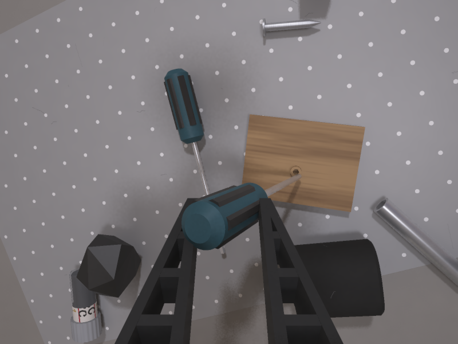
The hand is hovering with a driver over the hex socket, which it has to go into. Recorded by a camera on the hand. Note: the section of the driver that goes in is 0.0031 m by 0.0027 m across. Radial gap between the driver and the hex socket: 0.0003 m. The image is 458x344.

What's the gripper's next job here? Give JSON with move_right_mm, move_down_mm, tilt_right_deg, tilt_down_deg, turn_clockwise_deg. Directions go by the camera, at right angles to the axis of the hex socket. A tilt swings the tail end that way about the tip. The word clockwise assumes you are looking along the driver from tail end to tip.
{"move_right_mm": -2.1, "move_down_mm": -2.0, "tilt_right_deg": 13, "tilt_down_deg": 1, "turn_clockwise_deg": 6}
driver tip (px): [299, 176]
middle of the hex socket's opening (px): [295, 171]
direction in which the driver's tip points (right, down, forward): [0.42, -0.12, 0.90]
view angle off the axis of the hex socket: 8.9°

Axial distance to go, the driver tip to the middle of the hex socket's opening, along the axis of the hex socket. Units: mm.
Can't tell exactly when looking along the axis: about 0 to 23 mm. A look from the side would settle it.
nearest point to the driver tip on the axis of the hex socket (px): [295, 172]
